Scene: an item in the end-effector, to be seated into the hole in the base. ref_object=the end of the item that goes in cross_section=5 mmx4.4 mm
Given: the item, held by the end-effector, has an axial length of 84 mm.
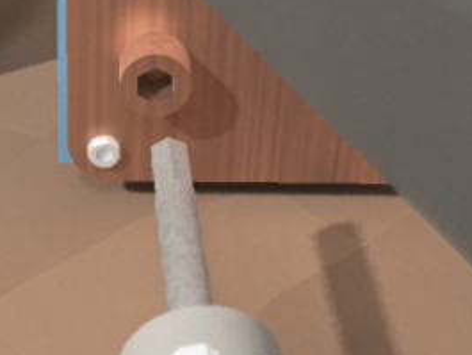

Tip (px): [168, 152]
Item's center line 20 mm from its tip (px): [182, 247]
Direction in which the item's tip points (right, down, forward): [-0.07, -0.63, 0.77]
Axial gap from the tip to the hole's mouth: 19.7 mm
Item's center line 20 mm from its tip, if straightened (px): [175, 247]
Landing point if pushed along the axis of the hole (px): [163, 73]
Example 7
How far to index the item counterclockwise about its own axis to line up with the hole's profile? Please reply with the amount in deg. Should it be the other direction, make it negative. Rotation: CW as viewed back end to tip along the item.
-4
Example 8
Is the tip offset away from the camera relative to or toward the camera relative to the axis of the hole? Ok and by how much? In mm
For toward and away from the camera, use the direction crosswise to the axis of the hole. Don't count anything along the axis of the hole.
Toward, 2.0 mm
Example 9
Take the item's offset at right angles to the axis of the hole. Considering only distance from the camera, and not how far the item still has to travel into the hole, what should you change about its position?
Move it farther from the camera
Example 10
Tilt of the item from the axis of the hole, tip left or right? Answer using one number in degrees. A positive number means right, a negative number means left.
-2
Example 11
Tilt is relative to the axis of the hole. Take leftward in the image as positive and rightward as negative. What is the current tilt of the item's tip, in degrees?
2°
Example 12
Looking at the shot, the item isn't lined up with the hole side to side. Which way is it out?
Right
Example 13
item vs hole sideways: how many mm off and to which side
1.2 mm, right
